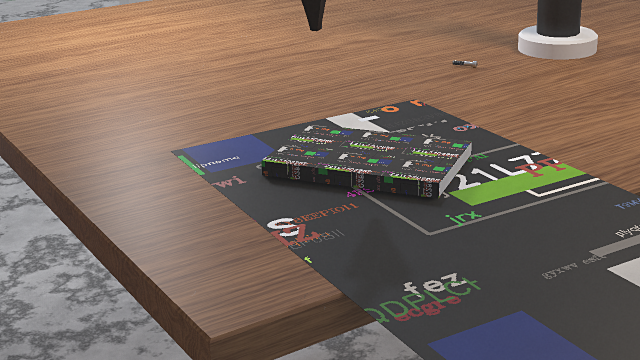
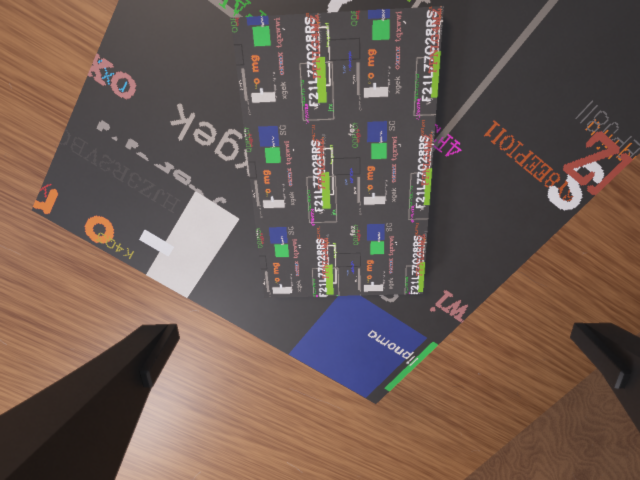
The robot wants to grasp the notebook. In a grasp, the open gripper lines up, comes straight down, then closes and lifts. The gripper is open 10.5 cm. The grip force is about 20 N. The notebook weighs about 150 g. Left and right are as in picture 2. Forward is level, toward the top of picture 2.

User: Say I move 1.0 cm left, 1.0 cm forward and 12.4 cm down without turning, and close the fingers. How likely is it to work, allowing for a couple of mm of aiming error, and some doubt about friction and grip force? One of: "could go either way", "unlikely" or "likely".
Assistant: could go either way
